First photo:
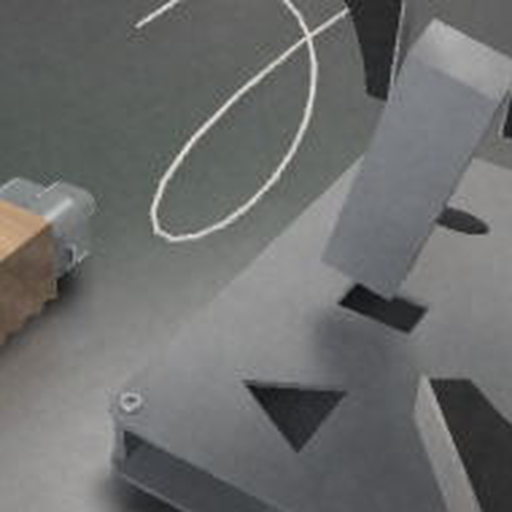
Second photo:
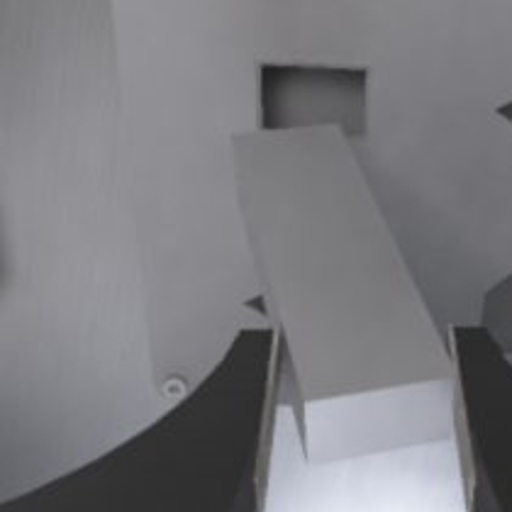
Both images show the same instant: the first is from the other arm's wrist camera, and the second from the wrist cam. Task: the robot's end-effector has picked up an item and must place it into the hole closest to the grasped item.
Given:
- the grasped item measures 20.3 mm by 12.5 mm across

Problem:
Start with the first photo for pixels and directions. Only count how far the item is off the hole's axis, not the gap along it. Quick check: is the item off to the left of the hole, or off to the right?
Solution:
It's off to the left.

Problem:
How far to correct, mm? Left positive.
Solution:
-6.3 mm

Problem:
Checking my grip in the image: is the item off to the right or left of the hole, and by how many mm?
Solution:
Left, 6.3 mm

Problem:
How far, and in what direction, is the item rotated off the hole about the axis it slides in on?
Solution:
3 degrees counterclockwise

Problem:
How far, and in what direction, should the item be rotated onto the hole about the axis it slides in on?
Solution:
3 degrees clockwise

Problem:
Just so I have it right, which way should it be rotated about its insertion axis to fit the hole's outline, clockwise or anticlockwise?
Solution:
Clockwise

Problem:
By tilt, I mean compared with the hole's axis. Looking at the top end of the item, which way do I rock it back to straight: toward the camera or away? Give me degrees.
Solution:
Away from the camera, 14°

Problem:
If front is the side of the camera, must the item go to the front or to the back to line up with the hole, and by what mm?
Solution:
To the back, 4.9 mm.

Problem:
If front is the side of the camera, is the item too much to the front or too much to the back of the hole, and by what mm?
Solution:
Too much to the front, 4.9 mm.

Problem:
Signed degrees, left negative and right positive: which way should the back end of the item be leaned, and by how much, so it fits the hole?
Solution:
-10°

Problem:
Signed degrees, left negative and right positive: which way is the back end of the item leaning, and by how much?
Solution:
+10°
